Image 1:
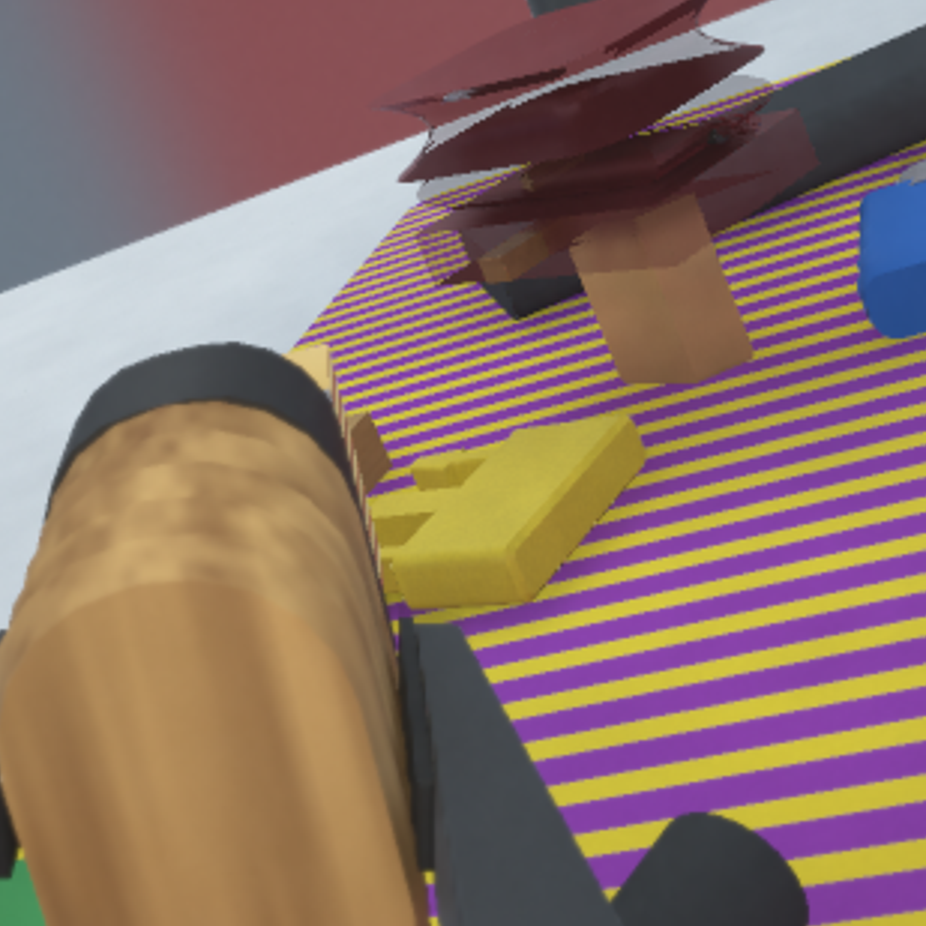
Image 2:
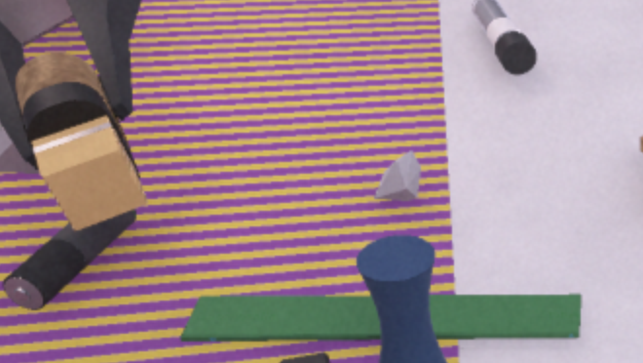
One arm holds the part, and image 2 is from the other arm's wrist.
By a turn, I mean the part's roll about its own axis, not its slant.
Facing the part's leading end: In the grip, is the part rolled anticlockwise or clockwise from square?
clockwise

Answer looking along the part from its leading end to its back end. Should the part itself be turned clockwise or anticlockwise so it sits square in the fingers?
anticlockwise
